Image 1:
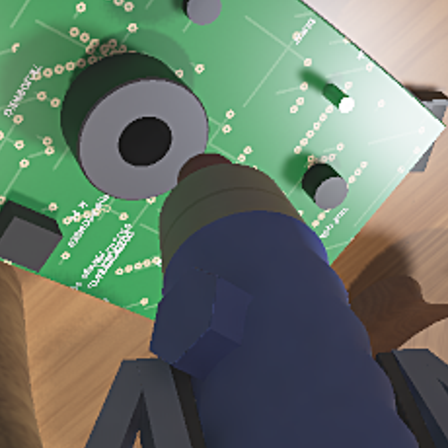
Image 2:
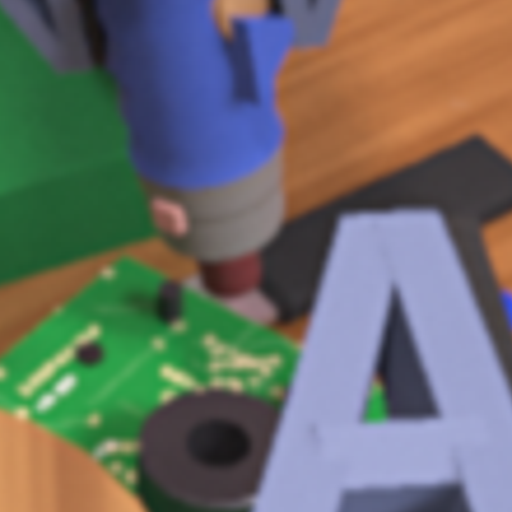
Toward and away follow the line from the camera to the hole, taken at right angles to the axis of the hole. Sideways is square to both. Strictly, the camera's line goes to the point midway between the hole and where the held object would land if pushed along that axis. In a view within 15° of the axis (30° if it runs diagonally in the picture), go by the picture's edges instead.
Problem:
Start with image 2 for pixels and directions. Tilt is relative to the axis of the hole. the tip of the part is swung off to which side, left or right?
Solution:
right
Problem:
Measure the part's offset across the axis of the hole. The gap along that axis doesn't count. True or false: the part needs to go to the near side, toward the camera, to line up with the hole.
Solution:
True
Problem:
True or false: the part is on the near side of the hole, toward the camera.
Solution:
False
